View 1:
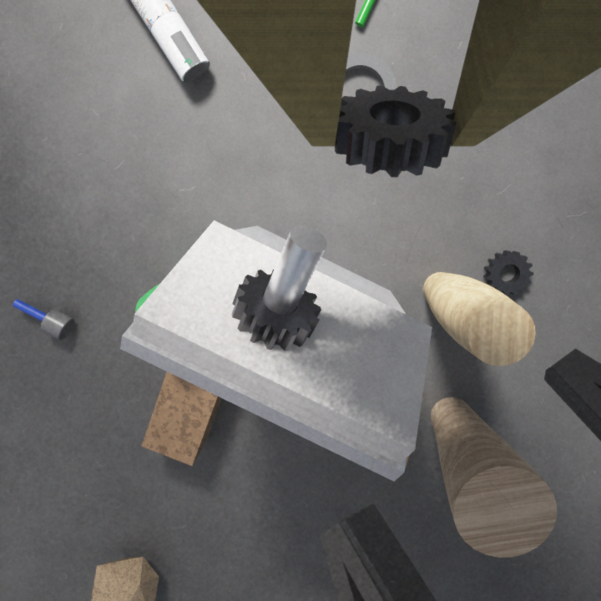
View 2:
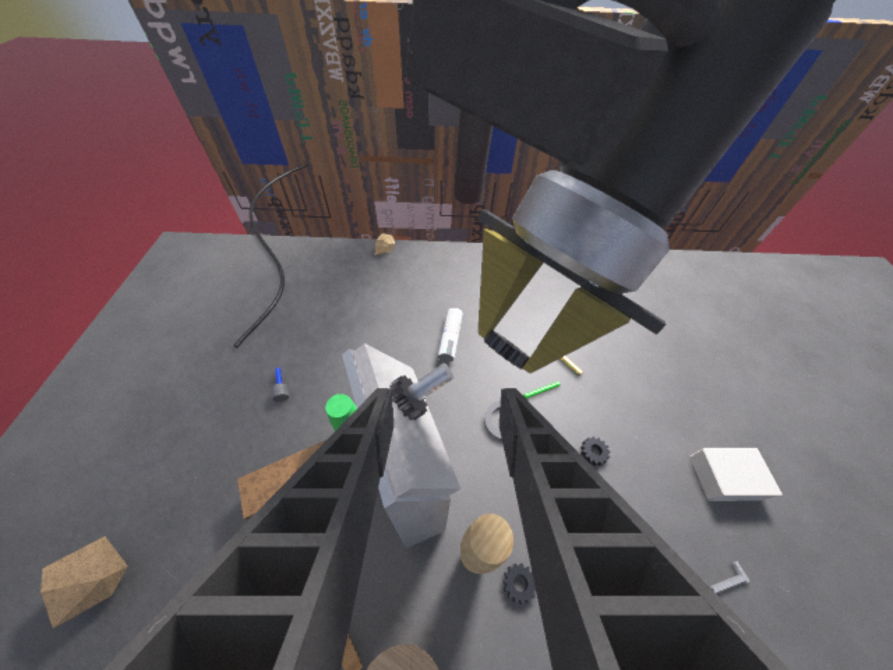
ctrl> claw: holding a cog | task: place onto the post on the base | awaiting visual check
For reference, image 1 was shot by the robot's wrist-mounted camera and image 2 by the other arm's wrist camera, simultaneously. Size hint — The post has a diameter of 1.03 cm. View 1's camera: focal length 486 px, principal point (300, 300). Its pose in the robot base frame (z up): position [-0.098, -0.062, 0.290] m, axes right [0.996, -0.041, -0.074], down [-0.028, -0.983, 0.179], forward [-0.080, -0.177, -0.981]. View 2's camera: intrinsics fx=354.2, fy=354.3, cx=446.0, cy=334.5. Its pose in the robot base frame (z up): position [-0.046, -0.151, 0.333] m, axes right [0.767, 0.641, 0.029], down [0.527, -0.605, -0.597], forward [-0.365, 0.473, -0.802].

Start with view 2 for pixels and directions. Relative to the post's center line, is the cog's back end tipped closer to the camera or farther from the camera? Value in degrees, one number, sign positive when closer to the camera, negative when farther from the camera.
-1
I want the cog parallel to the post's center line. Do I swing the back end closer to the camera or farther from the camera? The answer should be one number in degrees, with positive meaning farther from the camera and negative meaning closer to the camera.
-1
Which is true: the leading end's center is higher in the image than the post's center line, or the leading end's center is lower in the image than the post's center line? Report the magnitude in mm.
8.8 mm lower
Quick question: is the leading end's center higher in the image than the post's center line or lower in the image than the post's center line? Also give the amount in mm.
8.8 mm lower
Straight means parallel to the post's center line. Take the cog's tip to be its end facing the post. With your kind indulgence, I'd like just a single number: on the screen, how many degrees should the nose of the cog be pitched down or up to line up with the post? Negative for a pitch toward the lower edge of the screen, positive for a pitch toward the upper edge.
+19°
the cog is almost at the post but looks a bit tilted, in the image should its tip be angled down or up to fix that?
its tip should be angled up.
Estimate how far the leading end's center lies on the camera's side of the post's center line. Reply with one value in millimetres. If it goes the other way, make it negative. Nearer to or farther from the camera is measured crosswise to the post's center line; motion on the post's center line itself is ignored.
-0.4
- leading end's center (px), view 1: (390, 144)
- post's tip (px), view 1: (308, 238)
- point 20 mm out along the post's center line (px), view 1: (338, 174)
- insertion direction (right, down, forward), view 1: [-0.33, 0.66, 0.68]
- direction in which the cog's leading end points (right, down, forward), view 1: [0.00, 0.67, 0.74]
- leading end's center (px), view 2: (502, 354)
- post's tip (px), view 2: (448, 371)
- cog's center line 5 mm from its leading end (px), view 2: (508, 347)
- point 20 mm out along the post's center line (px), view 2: (478, 351)
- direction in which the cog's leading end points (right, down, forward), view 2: [-0.58, 0.80, 0.14]
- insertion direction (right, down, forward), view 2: [-0.80, 0.56, 0.21]
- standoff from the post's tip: 30.0 mm
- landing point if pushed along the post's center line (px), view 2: (457, 384)
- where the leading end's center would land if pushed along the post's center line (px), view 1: (339, 242)
